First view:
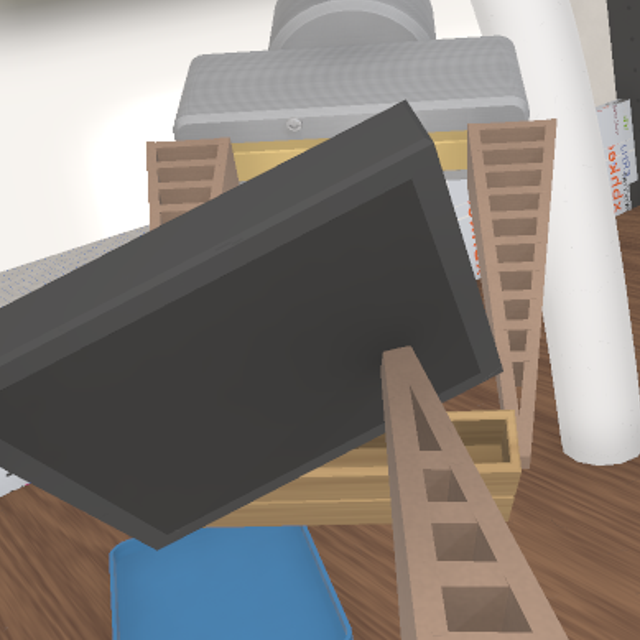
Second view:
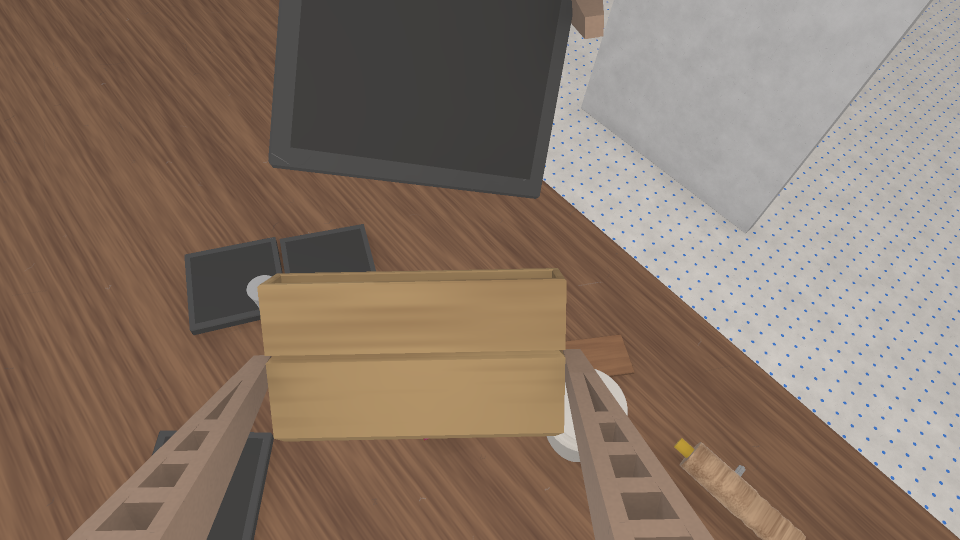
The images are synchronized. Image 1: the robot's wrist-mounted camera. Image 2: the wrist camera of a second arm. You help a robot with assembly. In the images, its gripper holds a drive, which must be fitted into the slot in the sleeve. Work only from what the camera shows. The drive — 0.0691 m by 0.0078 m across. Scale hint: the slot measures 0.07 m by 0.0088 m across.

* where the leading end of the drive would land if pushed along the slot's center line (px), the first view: (335, 478)
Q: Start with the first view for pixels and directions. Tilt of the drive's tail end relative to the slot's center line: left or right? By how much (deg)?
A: left, 9 degrees
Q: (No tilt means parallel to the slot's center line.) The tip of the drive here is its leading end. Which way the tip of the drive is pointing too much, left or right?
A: It points too much to the right.
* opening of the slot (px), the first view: (335, 444)
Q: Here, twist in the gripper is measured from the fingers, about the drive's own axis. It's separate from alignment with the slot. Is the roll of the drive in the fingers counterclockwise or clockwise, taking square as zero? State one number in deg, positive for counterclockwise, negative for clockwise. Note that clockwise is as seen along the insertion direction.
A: +23
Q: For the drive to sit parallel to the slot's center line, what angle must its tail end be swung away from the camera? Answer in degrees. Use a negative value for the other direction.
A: -3
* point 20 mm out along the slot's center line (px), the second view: (411, 195)
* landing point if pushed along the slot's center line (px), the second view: (417, 269)
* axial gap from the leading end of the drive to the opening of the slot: 22.6 mm
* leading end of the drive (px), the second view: (414, 183)
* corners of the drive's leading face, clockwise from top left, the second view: (271, 164), (524, 195), (535, 198), (273, 167)
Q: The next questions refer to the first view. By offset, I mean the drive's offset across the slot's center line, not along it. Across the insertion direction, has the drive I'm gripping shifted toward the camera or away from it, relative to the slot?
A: It has shifted toward the camera.
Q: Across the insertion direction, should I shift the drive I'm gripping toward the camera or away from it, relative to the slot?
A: I should shift it away from the camera.
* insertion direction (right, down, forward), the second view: [0.02, 0.98, 0.22]
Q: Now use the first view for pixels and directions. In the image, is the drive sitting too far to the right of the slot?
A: No
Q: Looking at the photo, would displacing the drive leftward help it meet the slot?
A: No
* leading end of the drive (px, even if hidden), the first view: (323, 443)
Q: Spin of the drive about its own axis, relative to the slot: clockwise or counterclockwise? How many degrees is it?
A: counterclockwise, 23 degrees
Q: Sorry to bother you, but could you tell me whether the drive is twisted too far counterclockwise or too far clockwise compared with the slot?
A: Counterclockwise
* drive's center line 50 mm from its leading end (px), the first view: (223, 327)
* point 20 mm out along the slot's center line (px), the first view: (325, 410)
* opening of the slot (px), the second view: (414, 276)
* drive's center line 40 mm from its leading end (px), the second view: (435, 15)
